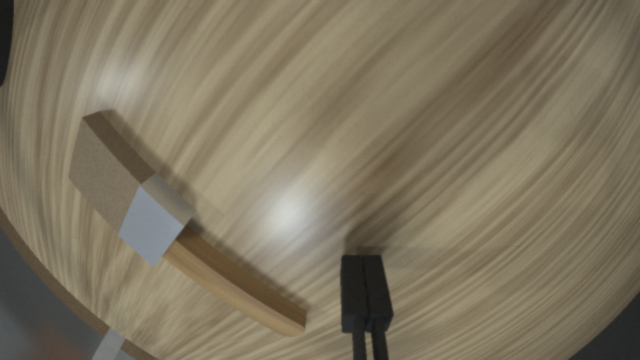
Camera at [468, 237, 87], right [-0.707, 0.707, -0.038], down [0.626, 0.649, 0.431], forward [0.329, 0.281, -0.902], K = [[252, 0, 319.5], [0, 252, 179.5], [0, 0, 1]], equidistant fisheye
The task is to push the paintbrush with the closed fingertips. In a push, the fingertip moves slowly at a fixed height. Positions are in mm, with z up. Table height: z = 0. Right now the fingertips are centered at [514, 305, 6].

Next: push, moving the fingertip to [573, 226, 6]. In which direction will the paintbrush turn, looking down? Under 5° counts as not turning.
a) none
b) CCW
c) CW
a
